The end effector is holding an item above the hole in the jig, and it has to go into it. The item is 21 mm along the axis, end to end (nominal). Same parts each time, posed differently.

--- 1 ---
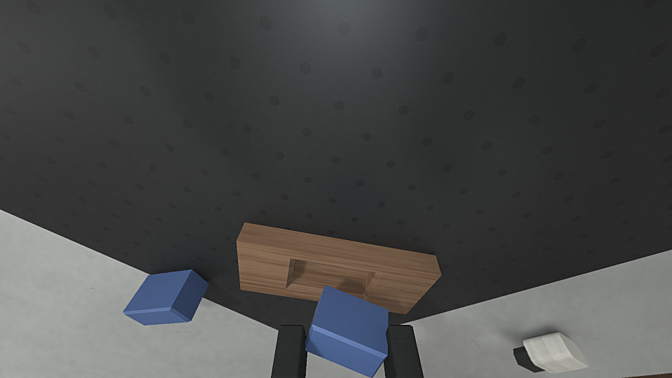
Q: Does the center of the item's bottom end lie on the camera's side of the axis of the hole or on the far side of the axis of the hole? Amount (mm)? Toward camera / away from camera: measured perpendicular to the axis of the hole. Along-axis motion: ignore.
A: far side, 5.4 mm

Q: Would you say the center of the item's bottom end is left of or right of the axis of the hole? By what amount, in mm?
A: right, 8.9 mm
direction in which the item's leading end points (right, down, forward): [0.20, -0.38, 0.90]

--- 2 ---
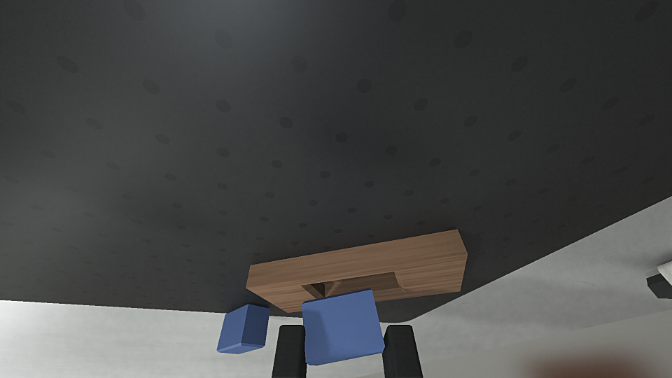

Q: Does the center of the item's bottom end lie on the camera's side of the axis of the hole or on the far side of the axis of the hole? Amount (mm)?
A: far side, 0.8 mm

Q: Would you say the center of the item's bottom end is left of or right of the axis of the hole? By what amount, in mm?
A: left, 7.0 mm
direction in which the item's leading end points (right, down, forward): [-0.15, -0.79, 0.60]

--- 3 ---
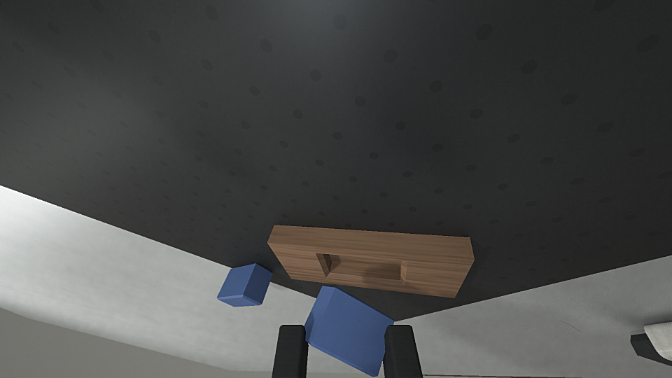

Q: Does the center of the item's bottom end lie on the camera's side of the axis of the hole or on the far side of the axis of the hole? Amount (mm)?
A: camera's side, 4.2 mm
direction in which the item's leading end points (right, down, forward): [0.42, -0.79, 0.45]

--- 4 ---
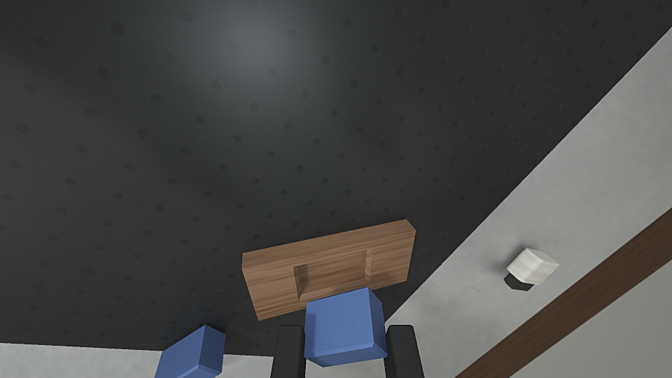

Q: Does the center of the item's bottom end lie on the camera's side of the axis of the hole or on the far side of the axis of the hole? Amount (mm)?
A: camera's side, 6.5 mm
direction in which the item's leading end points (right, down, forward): [0.00, -0.65, 0.76]

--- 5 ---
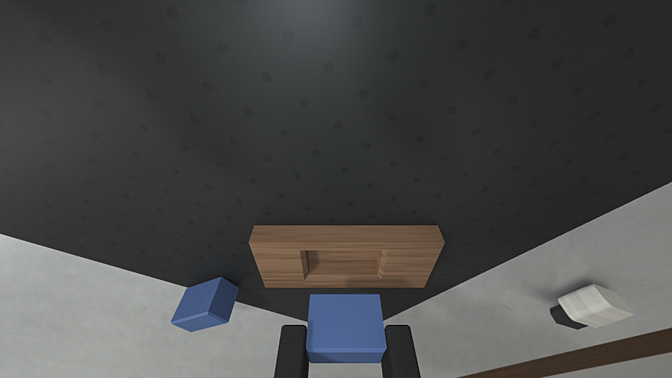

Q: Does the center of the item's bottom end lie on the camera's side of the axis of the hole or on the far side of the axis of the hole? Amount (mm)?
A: 0.0 mm

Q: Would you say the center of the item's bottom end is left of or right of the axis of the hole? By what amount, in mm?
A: 0.0 mm
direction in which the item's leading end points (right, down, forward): [0.00, -0.65, 0.76]

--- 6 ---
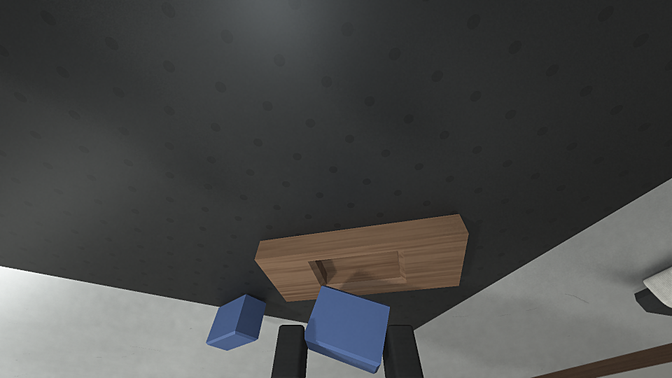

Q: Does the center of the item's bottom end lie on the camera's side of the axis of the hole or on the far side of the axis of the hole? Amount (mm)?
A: far side, 5.4 mm

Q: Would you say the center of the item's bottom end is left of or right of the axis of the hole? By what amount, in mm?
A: left, 2.5 mm
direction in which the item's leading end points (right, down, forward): [0.31, -0.67, 0.68]

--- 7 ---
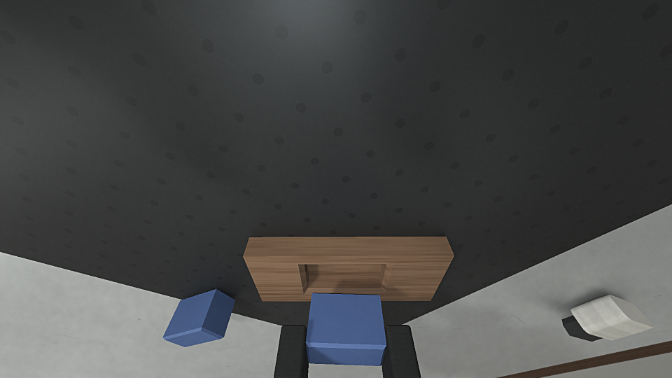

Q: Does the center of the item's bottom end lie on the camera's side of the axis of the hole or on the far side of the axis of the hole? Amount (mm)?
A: far side, 3.7 mm

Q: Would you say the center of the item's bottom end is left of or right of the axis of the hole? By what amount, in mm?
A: left, 0.1 mm
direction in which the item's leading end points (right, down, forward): [0.03, -0.54, 0.84]
